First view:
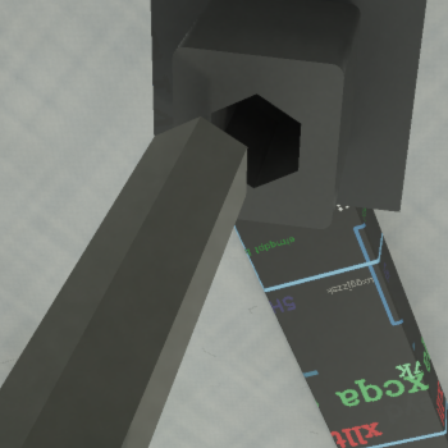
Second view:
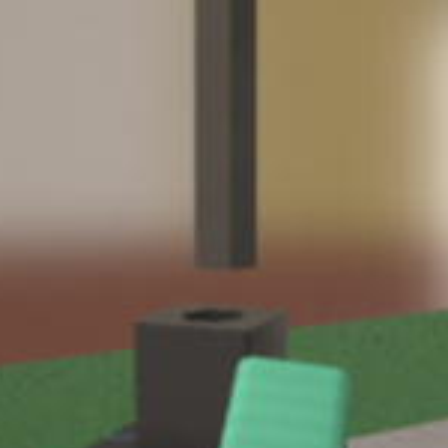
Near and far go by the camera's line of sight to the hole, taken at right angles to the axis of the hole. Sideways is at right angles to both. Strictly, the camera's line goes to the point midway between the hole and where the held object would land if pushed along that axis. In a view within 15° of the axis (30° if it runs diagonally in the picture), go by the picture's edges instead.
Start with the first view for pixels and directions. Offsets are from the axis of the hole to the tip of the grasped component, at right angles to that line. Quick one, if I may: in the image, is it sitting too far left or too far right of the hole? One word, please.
left
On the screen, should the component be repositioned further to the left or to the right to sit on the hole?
It should be repositioned further to the right.
